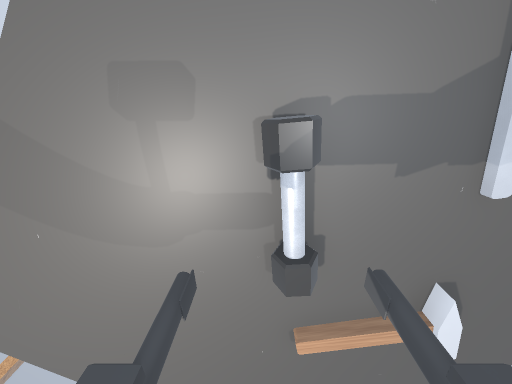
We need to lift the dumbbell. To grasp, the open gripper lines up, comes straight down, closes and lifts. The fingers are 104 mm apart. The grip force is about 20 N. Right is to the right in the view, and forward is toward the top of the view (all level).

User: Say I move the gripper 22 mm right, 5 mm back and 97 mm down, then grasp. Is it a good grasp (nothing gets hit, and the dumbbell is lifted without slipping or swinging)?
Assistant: Yes
